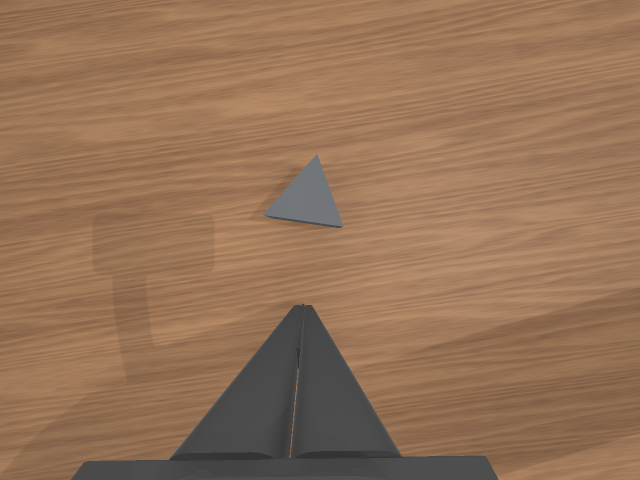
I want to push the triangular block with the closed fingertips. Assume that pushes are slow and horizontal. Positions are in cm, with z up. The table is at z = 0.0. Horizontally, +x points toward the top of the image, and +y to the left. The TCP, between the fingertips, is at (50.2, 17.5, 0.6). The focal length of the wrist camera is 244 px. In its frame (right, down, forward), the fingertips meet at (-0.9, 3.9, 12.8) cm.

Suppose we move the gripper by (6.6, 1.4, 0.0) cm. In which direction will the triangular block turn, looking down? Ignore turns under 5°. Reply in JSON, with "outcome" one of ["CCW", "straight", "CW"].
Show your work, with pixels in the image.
The push goes from (303, 313) to (276, 186).
In the image, it goes mostly up.
The center of mass is at (309, 202).
The push's line passes left of the center of mass.
Pushing up, left of the center of mass, turns it clockwise.
Answer: {"outcome": "CW"}
